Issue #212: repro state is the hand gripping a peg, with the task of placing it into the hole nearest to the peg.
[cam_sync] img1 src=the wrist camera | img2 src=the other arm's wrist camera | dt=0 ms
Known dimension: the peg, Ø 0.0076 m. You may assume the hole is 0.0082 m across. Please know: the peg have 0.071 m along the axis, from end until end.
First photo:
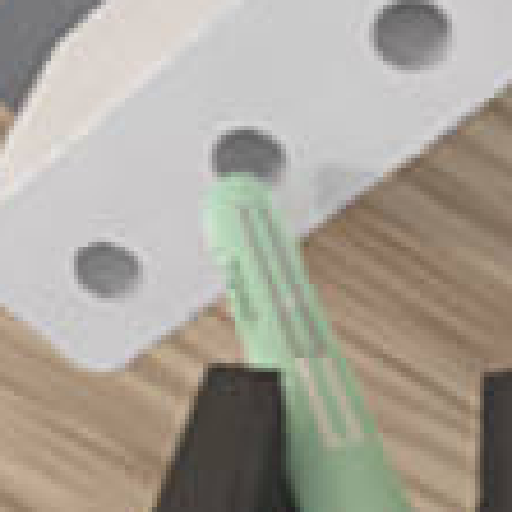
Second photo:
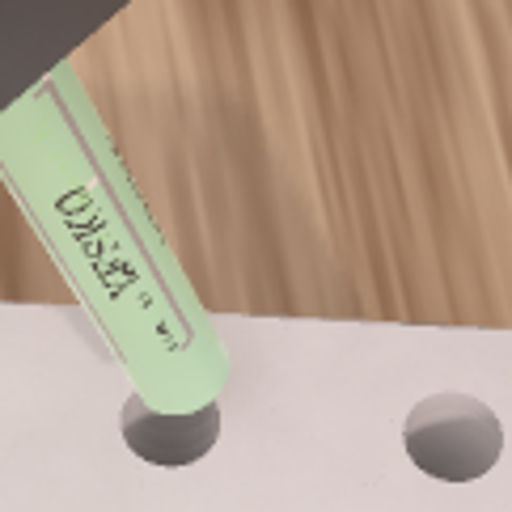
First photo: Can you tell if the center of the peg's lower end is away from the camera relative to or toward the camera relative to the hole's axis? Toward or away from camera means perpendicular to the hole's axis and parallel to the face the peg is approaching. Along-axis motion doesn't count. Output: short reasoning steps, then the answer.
The first photo: tip at [239, 209], hole at [249, 162]
The second photo: tip at [183, 373], hole at [170, 421]
Let g be the gap along the axis, d the offset away from the first photo's camera, and s the offset to the right in the first photo
s ≈ 0.3 mm
In the first photo it looks 4.8 mm out along the axis: 0.58 g + 0.81 d = 4.8
In the second photo it looks 0.8 mm across the axis (right is positive): 0.86 d - 0.51 s = 0.8
Solving: g = 6.7 mm, d = 1.1 mm
=> Away
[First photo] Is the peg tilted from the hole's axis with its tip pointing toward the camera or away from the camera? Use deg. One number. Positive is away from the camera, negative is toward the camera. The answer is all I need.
15
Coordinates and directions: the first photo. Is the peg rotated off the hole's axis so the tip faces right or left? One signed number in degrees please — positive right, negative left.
-15
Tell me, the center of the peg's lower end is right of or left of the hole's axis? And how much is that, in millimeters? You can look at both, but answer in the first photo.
0.3 mm right
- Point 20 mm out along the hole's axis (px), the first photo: [215, 283]
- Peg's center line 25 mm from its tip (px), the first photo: [286, 333]
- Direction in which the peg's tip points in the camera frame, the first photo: [-0.33, -0.29, 0.90]
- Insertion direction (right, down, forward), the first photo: [0.00, -0.46, 0.89]
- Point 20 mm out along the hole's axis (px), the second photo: [176, 294]
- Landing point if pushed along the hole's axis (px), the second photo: [181, 412]
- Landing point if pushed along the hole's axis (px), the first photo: [249, 171]
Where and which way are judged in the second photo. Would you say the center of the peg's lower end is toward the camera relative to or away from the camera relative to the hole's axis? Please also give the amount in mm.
0.9 mm away
